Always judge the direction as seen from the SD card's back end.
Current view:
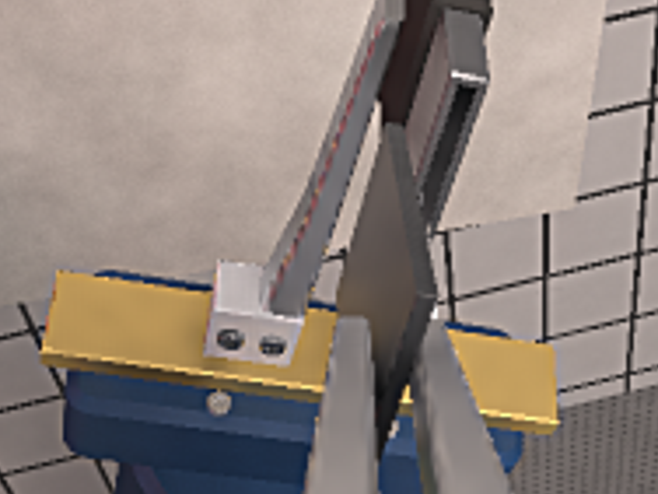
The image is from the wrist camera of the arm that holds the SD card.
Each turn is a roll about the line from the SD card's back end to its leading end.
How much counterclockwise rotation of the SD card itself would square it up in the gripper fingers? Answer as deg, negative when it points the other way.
13
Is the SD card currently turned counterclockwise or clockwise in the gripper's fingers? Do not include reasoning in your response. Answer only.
clockwise
